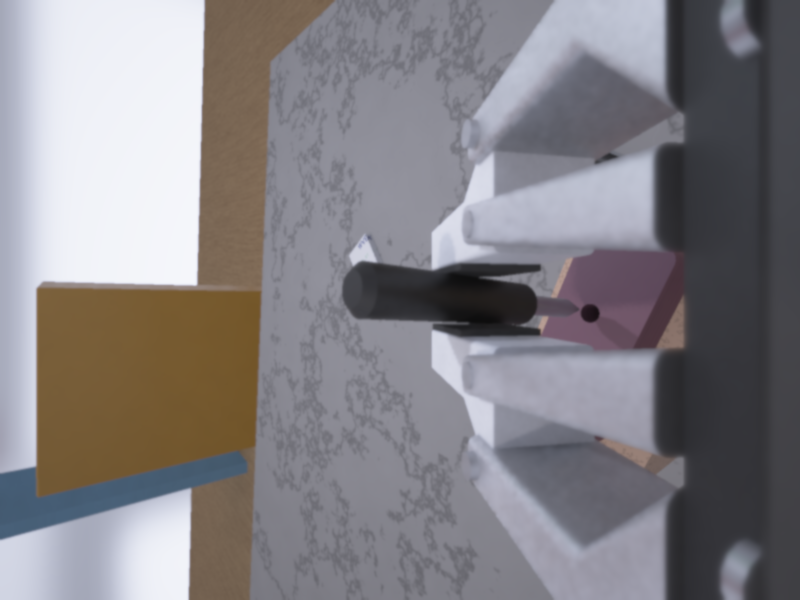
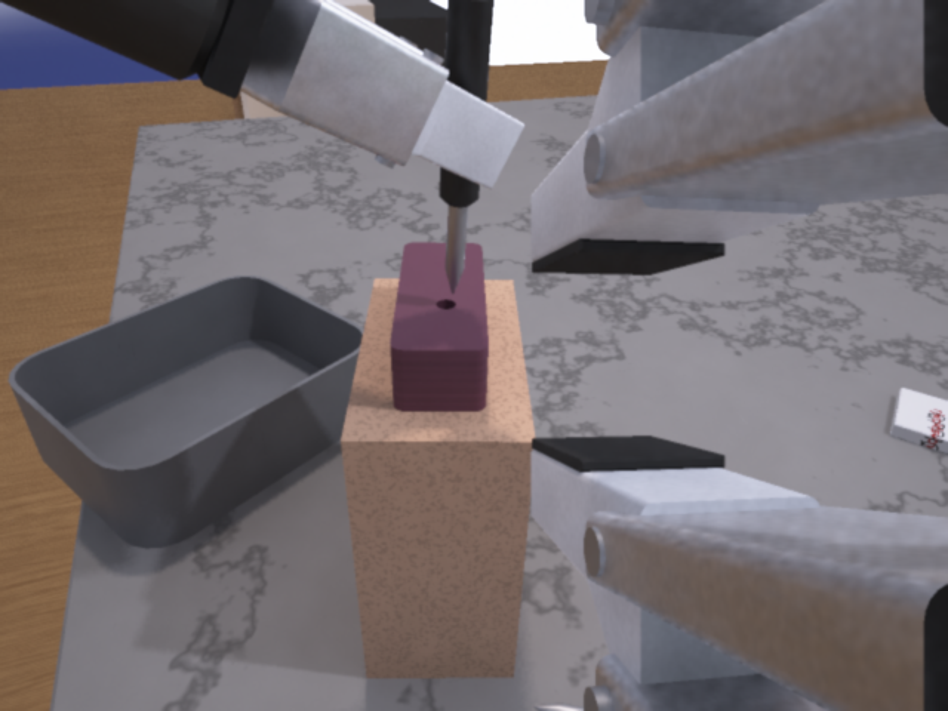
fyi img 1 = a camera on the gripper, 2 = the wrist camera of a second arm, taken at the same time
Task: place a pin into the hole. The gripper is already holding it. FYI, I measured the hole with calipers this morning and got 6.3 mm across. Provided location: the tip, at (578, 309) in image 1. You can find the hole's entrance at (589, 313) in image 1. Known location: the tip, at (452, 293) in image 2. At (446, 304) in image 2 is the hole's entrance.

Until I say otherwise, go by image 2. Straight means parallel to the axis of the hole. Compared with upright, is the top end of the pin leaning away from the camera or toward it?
toward
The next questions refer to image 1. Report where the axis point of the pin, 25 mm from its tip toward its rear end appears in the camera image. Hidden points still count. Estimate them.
(534, 305)
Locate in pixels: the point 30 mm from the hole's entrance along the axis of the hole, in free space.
(540, 315)
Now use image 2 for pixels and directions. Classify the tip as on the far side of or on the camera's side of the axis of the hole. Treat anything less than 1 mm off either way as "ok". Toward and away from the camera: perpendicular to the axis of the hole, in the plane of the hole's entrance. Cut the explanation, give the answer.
ok
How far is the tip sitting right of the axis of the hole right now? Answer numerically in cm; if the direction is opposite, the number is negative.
+0.2
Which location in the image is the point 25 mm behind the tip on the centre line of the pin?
(457, 219)
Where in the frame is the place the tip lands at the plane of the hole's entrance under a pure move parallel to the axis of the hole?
(452, 305)
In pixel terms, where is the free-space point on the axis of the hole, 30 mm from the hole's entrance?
(446, 214)
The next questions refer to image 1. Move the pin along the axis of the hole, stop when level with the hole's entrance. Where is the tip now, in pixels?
(584, 309)
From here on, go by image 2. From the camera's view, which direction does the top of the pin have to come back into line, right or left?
Left
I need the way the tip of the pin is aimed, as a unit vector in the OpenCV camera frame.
[-0.07, 0.81, 0.59]
